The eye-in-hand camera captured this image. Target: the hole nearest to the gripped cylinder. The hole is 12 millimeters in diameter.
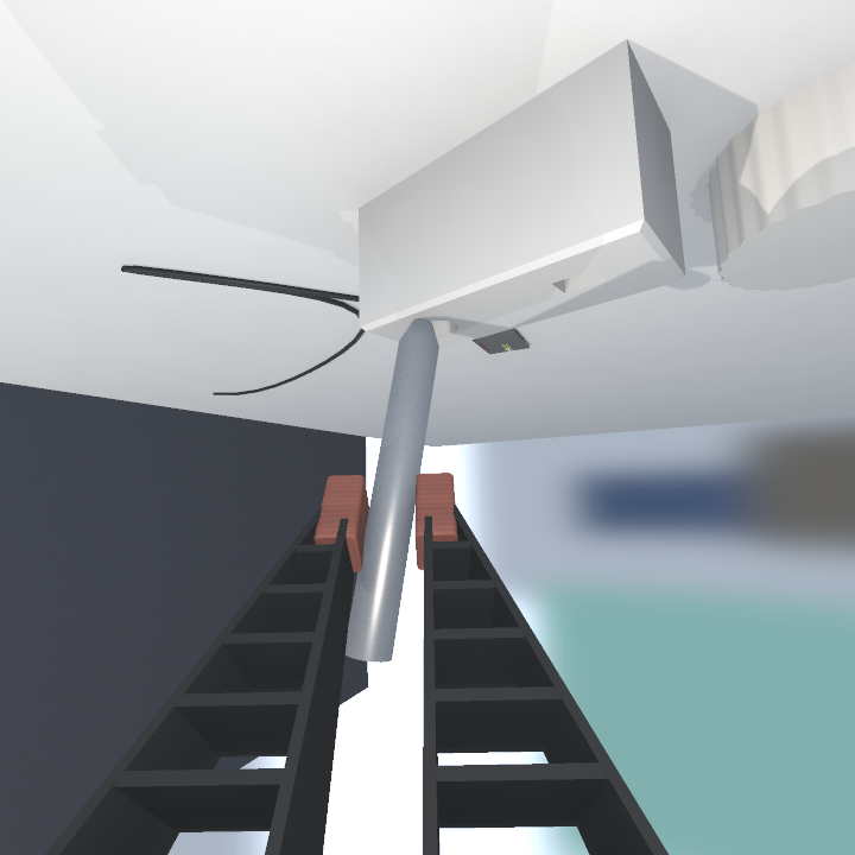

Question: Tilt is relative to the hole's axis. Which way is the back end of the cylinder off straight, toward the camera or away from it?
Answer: Toward the camera, by 8.1°.

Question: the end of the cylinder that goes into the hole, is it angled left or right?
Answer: right

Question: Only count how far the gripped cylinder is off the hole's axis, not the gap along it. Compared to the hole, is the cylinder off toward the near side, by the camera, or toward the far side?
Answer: Toward the near side, 6.0 mm.

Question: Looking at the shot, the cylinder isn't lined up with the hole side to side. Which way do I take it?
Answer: Right
